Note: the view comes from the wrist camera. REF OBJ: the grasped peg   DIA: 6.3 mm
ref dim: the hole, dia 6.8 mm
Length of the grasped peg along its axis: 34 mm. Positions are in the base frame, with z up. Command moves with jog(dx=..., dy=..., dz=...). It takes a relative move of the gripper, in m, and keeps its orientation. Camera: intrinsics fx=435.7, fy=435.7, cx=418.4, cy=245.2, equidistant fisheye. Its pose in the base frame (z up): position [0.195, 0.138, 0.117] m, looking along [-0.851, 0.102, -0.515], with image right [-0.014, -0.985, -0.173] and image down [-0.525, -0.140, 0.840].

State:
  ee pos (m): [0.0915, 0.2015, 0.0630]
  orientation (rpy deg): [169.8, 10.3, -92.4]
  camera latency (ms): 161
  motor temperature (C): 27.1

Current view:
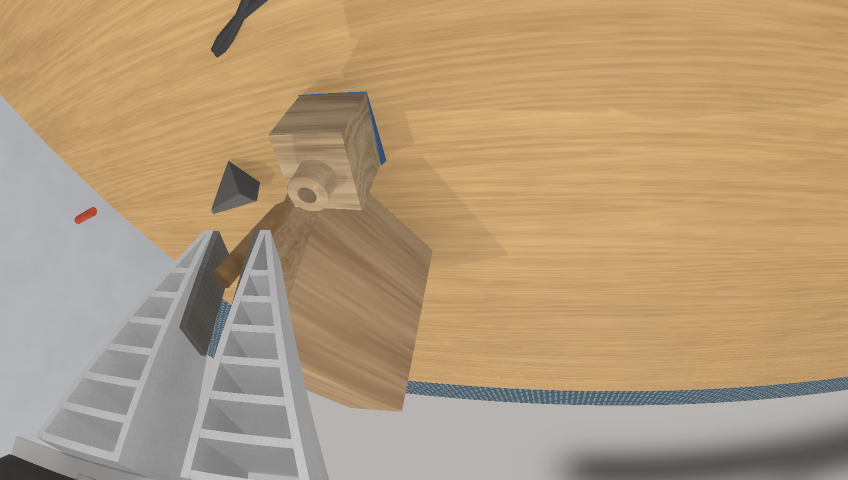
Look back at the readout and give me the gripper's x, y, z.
[0.0915, 0.2015, 0.0630]

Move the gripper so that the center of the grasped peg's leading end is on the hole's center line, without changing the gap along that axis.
jog(dx=-0.0008, dy=-0.0038, dz=0.0002)
